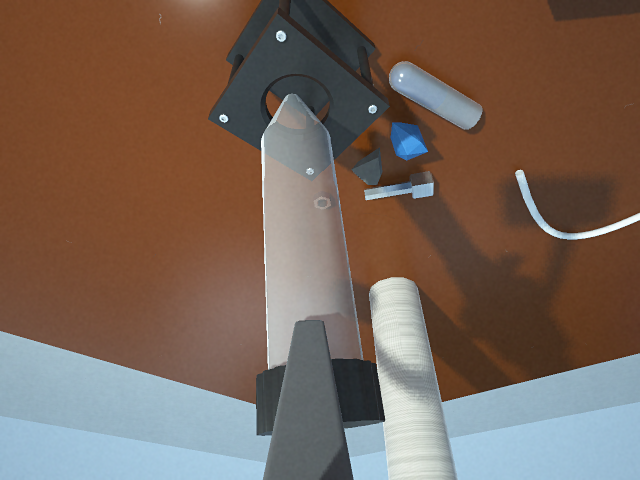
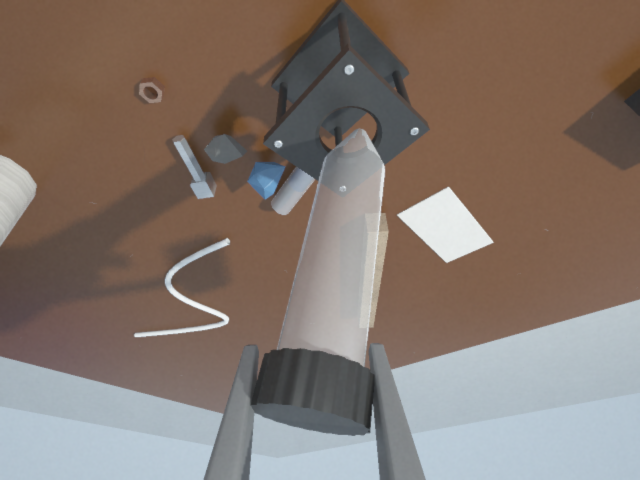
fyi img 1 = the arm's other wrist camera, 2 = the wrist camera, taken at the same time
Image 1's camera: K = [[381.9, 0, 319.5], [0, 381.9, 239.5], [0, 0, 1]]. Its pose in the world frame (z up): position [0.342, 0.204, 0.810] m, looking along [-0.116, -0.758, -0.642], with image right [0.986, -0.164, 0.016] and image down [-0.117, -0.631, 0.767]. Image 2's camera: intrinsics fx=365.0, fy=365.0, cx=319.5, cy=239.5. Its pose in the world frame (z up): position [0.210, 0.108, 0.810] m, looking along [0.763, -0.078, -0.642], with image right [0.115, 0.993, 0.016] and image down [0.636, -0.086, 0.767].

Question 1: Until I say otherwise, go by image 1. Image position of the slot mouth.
(297, 109)
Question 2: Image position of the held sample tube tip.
(292, 100)
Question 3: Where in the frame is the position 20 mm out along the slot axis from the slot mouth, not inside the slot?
(296, 135)
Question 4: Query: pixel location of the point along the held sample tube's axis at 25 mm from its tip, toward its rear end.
(296, 142)
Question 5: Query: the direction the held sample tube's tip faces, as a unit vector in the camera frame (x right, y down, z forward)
[-0.10, -0.87, 0.49]
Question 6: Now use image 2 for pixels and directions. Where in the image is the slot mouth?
(348, 136)
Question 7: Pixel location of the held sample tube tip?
(359, 134)
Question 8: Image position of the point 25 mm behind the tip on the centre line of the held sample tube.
(353, 169)
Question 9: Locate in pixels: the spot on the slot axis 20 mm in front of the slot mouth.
(351, 162)
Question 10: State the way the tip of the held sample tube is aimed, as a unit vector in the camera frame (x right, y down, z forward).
[0.17, -0.80, 0.57]
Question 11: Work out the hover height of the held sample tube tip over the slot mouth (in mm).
1
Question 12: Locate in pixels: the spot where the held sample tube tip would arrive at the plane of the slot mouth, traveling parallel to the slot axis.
(359, 133)
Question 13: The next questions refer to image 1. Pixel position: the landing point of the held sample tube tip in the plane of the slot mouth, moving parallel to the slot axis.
(292, 99)
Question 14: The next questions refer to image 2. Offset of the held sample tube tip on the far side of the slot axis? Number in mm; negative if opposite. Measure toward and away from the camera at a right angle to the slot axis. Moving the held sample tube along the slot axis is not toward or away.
-1
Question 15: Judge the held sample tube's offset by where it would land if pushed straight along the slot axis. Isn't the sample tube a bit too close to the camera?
Yes
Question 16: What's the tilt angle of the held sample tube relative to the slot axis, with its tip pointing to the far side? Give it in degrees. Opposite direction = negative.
-2
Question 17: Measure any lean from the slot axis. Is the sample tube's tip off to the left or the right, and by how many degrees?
The right, 12°
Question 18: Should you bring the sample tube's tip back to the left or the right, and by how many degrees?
The left, 12°
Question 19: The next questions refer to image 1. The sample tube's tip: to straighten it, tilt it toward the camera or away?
Away, by 10°.
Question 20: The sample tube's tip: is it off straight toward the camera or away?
Toward, by 10°.
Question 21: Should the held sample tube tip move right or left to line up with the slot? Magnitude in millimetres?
3 mm right
